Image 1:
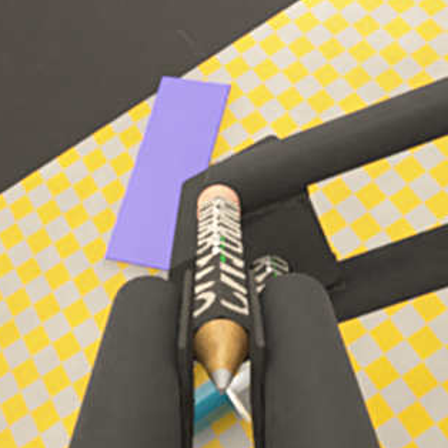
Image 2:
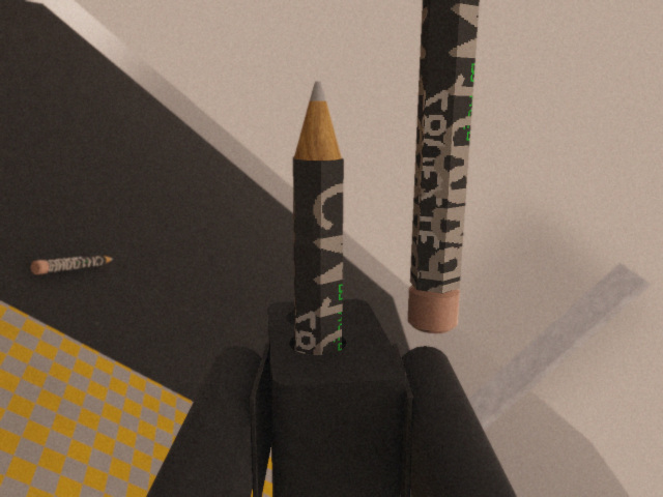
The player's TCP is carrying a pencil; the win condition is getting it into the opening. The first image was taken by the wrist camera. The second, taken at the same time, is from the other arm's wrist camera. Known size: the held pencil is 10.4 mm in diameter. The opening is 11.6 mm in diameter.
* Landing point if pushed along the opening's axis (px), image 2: (431, 333)
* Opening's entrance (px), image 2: (311, 317)
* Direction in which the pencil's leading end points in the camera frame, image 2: [-0.01, 0.97, 0.26]
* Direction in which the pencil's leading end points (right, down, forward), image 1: [0.01, -0.22, 0.98]
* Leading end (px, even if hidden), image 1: (218, 204)
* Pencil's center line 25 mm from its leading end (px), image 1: (219, 236)
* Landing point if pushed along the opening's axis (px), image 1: (218, 202)
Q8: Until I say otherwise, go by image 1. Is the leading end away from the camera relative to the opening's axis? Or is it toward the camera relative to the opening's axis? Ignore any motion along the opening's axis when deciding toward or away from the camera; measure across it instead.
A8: Toward
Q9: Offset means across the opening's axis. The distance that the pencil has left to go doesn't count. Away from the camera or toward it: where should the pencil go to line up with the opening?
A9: Away from it
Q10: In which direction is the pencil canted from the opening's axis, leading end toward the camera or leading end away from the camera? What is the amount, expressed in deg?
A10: 0°
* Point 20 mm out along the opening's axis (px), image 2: (311, 231)
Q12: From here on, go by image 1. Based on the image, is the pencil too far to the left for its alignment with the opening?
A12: Yes
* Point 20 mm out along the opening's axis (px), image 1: (225, 334)
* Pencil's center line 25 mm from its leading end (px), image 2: (438, 209)
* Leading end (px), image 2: (432, 325)
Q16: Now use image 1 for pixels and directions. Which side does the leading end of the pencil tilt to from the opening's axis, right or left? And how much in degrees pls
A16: 0°
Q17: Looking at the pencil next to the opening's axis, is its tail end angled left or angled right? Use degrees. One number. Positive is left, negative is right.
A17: 0
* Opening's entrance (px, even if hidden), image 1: (224, 300)
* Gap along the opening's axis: 1.7 mm
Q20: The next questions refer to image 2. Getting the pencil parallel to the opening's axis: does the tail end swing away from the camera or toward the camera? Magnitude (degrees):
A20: 0°
